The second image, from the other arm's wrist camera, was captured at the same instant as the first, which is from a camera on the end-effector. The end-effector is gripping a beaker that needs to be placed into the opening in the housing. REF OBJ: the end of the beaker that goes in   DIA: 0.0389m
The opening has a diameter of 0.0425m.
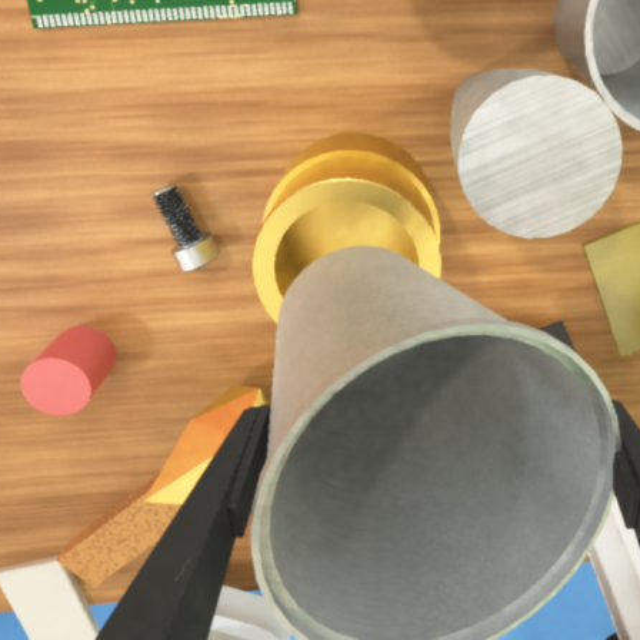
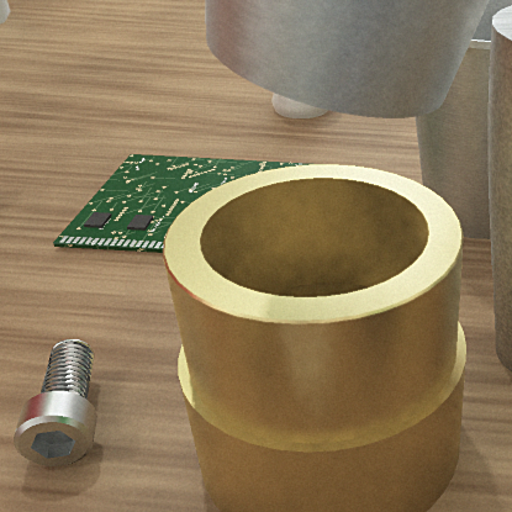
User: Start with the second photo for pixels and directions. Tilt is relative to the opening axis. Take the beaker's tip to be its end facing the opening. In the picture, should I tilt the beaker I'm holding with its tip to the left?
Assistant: No

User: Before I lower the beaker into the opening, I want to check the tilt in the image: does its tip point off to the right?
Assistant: No

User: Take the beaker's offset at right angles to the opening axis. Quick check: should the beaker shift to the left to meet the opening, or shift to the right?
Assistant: It should shift to the left.

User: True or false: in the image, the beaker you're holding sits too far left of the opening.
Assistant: False

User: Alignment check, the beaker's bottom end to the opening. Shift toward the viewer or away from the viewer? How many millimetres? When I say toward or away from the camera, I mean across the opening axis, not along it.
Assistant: away, 1 mm
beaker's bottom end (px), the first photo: (358, 321)
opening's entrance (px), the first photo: (347, 270)
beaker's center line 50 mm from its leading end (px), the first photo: (418, 437)
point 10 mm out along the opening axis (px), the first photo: (345, 284)
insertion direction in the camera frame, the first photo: [-0.08, -0.31, 0.95]
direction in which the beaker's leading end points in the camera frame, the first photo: [-0.32, -0.25, 0.91]
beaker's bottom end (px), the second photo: (330, 63)
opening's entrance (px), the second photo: (316, 230)
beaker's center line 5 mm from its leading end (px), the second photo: (336, 32)
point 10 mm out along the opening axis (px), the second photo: (313, 182)
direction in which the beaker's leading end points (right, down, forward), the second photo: [-0.28, 0.79, 0.55]
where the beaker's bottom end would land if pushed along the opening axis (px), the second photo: (339, 231)
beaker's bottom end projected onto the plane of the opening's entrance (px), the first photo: (362, 269)

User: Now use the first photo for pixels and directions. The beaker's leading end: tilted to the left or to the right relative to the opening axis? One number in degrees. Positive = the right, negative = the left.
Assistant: -14

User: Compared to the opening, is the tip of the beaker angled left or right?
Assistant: Left.
